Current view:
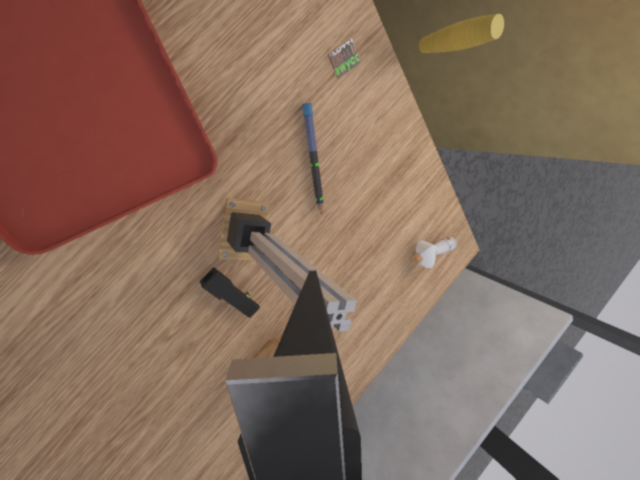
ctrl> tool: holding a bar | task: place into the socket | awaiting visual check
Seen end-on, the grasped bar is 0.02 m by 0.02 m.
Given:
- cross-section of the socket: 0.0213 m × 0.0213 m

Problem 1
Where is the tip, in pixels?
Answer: [260, 243]
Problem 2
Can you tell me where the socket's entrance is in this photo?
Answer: [253, 237]
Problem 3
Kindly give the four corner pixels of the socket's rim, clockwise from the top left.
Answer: [244, 225], [265, 227], [261, 248], [240, 247]
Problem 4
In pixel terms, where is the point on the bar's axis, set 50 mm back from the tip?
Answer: [282, 264]
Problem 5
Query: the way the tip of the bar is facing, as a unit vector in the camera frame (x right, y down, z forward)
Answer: [-0.50, -0.33, 0.80]
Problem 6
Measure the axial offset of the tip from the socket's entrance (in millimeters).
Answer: 18 mm
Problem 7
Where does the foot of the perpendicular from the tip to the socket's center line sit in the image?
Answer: [259, 243]
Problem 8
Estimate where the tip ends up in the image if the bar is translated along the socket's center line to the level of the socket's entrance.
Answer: [253, 237]
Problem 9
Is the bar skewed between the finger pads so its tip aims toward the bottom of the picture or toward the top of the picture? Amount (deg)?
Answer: down, 1 degree
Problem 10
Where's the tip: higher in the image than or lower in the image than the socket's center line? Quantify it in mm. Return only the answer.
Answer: 0 mm
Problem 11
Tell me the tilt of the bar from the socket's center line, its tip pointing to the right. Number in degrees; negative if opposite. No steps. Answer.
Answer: 0
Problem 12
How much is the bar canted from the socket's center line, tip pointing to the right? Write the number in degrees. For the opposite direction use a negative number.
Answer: 0
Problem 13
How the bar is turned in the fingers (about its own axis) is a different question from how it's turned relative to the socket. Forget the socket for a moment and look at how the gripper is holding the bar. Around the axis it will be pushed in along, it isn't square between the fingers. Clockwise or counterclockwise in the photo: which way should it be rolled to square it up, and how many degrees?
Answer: counterclockwise, 20 degrees
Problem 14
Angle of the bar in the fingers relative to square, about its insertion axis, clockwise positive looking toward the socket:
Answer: +20°
